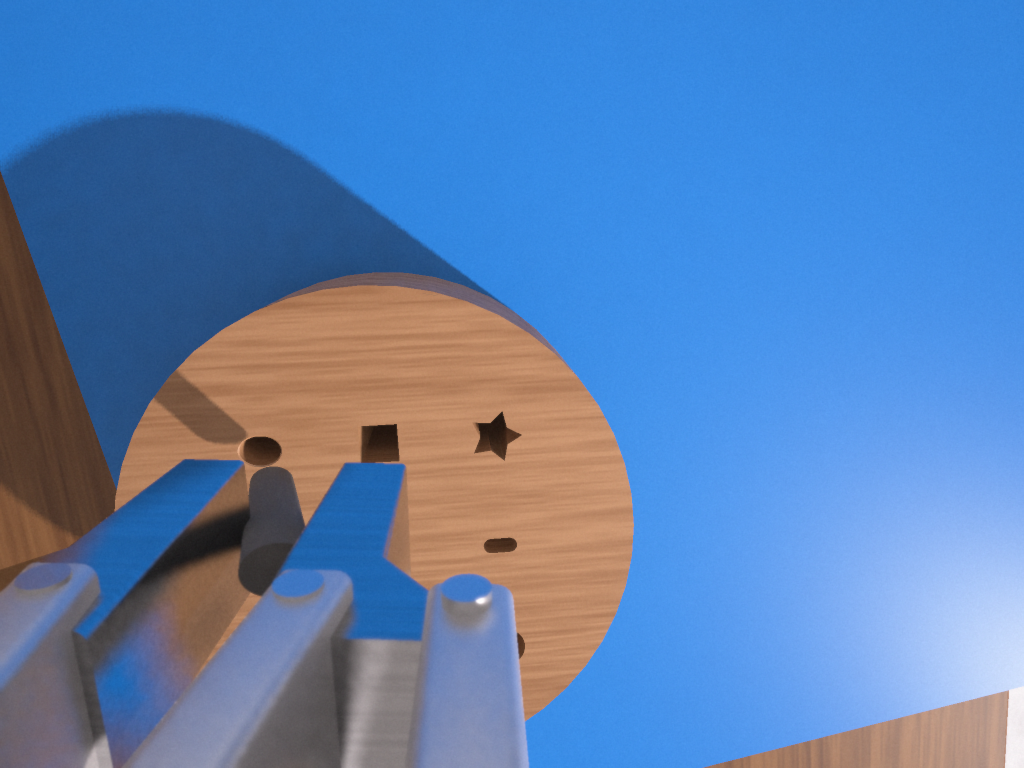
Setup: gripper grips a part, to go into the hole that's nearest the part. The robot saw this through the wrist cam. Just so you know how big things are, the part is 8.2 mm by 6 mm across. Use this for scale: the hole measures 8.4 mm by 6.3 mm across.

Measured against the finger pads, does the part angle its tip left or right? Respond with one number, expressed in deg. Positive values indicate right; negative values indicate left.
-20
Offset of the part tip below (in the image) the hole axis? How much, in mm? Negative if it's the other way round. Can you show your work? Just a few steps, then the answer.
Tip at (271, 481), hole at (259, 451)
Gap along the axis ≈ 8.4 mm
Pushed straight in, it lands at (280, 468)
Its miss has a component of 17.4 px toward the bottom of the picture
Scale that way ≈ 4.65 px/mm
Offset = 17.4 / 4.65 = 3.7 mm
Answer: 3.7
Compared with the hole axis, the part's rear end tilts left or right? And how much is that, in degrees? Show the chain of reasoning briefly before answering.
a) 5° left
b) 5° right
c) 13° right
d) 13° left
Tip at (271, 481)
50 mm back along its center line: (274, 532)
If it were straight, that would be at (189, 605)
The difference has a component of 86.1 px right
At about 7.62 px/mm, that's 86.1 / 7.62 = 11.3 mm
Its rear end leans asin(11.3 / 50) = 13° that way, so its tip points left
Answer: c
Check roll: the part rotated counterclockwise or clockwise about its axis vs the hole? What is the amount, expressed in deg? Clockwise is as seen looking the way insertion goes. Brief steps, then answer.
Across its tip, its midline runs from (250, 483) to (293, 480)
Matched to the hole, that would run from (250, 484) to (293, 479)
So it's rolled about 2° clockwise
Answer: Clockwise, 2°
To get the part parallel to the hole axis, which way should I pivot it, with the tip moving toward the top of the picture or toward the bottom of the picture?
Up
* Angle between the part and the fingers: 26°
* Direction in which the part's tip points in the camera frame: [-0.30, -0.03, 0.95]
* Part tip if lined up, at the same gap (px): (249, 464)
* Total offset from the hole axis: 5.5 mm
